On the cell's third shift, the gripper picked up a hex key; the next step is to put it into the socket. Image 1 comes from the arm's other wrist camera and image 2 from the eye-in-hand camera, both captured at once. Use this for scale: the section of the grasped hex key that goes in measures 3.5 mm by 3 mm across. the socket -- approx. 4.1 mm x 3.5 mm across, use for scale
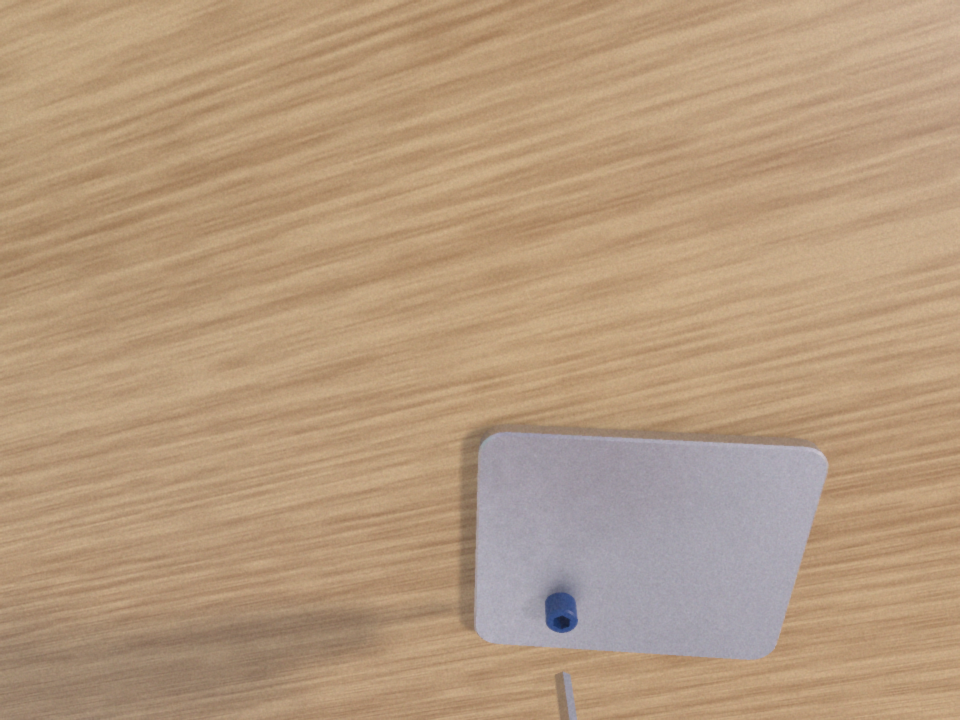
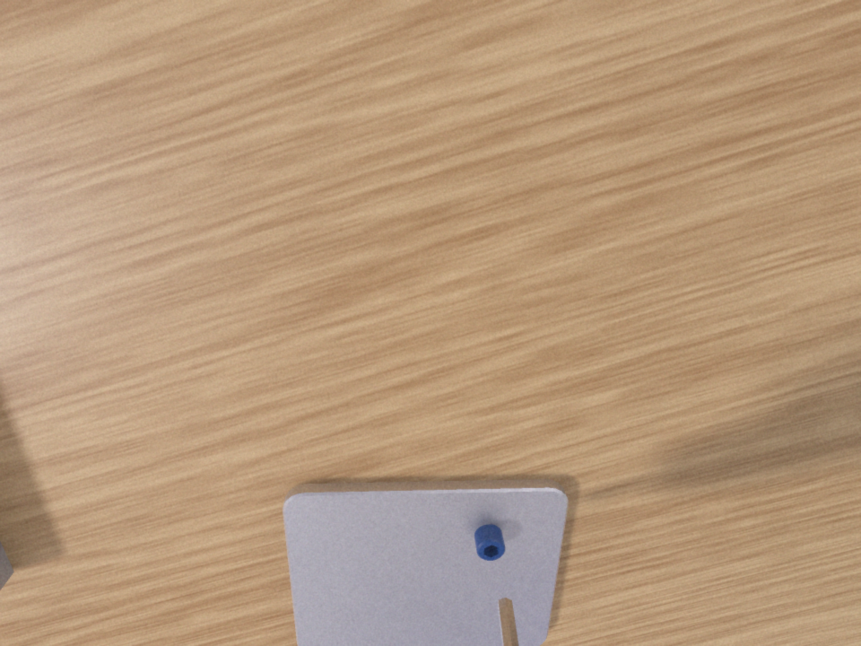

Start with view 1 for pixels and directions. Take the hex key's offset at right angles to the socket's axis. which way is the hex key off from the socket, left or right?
left
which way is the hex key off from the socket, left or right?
left
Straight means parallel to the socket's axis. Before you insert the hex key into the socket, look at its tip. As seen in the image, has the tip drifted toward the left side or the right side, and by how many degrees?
The left side, 3.2 degrees
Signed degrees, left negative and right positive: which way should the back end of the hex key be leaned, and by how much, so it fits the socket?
-3.2°
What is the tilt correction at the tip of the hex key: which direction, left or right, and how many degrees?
Right, 3.2°
